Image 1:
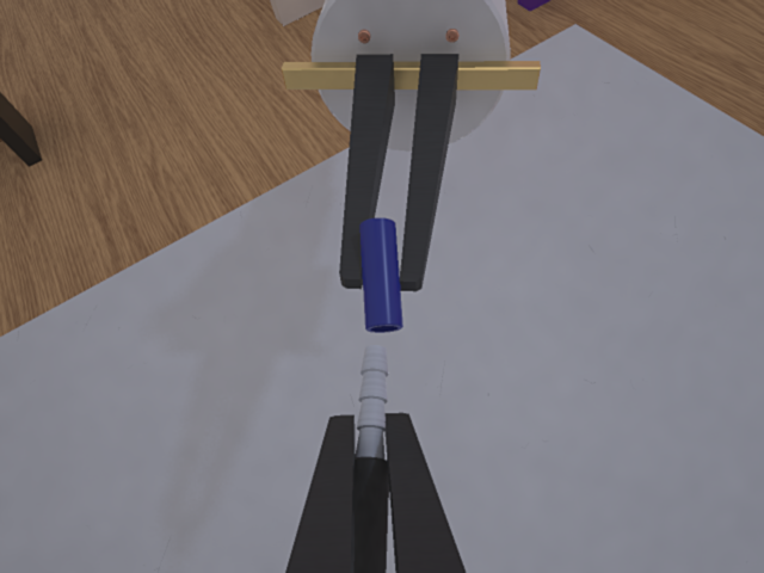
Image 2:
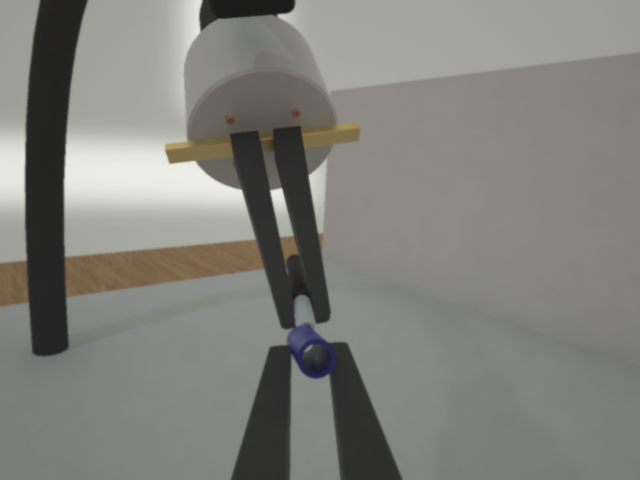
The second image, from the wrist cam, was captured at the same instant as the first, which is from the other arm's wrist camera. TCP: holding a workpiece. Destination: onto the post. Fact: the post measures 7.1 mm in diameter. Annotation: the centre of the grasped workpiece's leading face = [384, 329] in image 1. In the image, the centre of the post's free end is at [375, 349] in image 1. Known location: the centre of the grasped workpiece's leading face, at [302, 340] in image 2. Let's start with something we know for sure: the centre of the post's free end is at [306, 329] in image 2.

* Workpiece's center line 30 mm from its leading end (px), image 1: [377, 225]
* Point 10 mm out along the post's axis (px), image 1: [377, 315]
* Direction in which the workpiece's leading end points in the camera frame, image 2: [-0.16, 0.07, 0.98]
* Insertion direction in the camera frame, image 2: [-0.09, -0.18, 0.98]
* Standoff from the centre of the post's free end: 6 mm
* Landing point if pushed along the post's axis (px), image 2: [301, 333]
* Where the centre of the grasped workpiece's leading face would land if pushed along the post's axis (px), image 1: [383, 351]

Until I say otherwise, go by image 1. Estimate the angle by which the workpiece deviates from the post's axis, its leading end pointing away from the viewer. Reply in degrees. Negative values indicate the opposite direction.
+14

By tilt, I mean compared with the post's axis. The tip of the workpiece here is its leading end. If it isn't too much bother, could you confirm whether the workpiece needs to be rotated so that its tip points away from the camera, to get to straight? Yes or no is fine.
No

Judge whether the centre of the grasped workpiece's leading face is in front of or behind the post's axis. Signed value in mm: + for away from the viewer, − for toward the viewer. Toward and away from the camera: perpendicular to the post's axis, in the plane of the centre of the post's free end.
+1

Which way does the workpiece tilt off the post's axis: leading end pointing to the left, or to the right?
Right

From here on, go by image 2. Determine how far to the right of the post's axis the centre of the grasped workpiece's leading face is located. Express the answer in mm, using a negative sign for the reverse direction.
-2

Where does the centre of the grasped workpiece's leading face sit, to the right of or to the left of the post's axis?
Left
